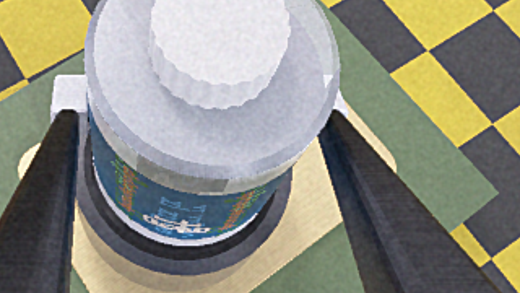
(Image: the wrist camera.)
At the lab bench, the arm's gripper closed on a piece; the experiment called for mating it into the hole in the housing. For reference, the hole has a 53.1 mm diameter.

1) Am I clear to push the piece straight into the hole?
Yes. It's lined up and straight, so guide it straight in.
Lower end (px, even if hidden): (183, 154)
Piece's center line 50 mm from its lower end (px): (202, 86)
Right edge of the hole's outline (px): (270, 183)
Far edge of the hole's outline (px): (201, 78)
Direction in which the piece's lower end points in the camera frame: [-0.01, 0.47, 0.88]
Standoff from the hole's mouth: 0.50 cm
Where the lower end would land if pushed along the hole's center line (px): (182, 159)
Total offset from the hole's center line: 0.04 cm
